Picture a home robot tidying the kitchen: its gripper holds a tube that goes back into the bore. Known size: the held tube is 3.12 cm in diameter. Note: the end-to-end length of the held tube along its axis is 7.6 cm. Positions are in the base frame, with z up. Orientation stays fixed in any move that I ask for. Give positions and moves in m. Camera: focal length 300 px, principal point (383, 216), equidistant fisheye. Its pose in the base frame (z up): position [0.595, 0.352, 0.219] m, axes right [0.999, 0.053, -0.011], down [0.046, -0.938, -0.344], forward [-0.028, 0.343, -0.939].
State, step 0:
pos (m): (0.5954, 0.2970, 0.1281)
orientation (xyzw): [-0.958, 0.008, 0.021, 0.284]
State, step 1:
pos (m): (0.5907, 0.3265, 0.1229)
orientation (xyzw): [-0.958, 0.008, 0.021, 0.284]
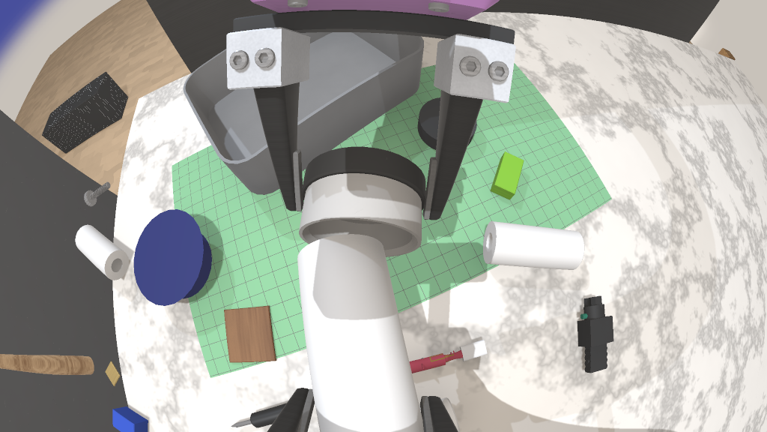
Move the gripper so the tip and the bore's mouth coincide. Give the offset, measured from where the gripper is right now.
(0.0068, 0.0049, 0.0035)
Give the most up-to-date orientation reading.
[-0.958, 0.008, 0.021, 0.284]
